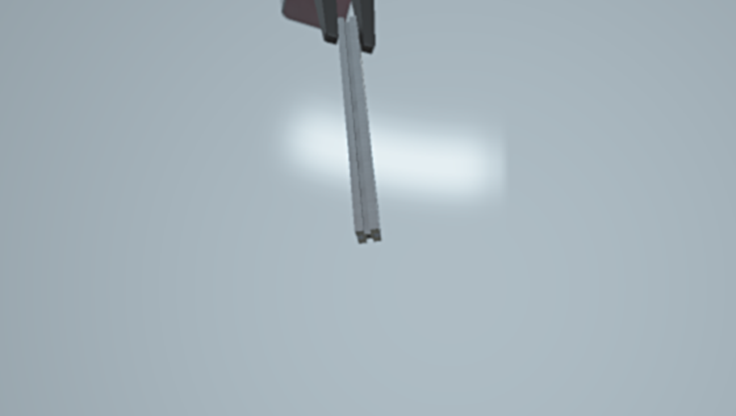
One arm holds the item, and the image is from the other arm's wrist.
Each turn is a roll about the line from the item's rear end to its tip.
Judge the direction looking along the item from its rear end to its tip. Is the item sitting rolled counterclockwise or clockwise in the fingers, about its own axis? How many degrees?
26° clockwise
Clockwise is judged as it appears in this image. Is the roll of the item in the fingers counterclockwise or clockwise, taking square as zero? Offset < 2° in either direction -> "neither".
Counterclockwise
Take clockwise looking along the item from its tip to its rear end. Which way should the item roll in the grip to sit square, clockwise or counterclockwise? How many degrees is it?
26° clockwise
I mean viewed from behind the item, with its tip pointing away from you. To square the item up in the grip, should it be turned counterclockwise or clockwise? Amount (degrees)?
26° counterclockwise
